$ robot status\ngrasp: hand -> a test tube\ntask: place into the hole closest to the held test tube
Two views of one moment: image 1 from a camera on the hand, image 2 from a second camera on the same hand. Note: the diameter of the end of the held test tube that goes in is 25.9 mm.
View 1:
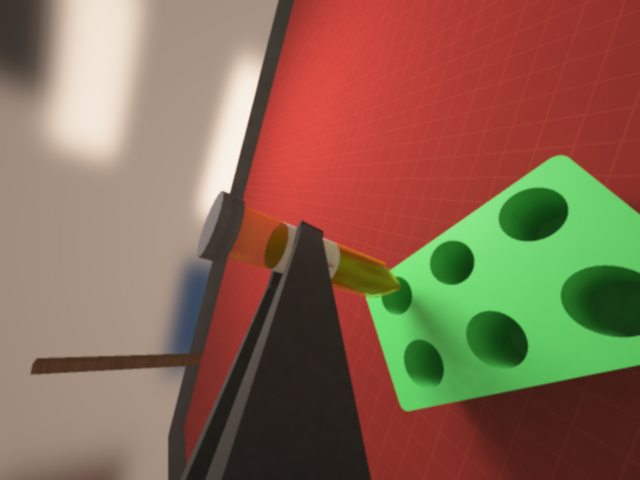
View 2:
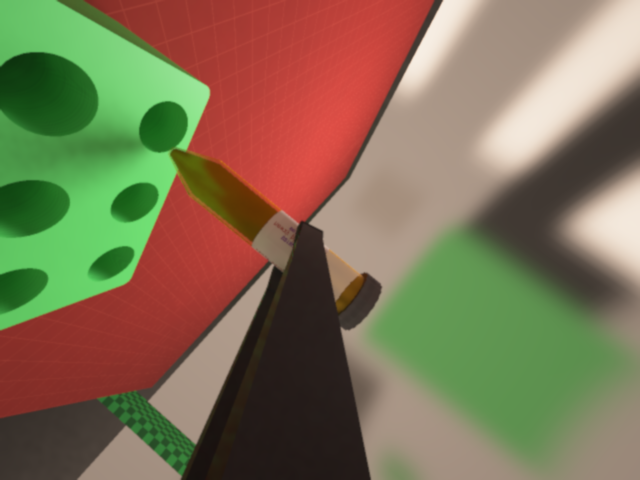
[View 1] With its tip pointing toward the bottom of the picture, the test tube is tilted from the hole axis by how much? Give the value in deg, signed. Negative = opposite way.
+6.4
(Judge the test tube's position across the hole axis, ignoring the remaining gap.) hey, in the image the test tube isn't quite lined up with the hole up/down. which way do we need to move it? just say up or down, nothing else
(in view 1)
down
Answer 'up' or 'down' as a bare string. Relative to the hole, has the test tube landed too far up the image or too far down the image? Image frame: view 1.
up
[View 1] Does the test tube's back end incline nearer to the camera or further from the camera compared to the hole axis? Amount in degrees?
0.6° nearer
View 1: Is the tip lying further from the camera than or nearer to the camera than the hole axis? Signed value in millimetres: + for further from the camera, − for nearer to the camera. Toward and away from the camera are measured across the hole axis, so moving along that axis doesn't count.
-6.3
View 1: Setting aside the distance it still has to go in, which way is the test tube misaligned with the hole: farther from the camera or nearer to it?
Nearer
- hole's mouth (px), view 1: [395, 295]
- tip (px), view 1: [396, 286]
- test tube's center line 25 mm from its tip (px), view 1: [373, 278]
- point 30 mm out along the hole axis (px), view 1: [367, 291]
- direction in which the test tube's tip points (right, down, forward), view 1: [0.80, 0.30, 0.51]
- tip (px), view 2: [173, 151]
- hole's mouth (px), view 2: [165, 128]
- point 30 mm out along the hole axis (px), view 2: [208, 160]
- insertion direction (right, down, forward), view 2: [-0.79, -0.60, 0.09]
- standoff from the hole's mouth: 7.6 mm
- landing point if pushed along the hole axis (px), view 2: [162, 144]
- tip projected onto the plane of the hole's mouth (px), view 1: [403, 287]
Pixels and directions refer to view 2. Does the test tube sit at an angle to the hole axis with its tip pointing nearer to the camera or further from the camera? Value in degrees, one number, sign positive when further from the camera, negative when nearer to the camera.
-6.1
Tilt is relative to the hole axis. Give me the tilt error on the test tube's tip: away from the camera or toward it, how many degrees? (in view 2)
Toward the camera, 6.1°
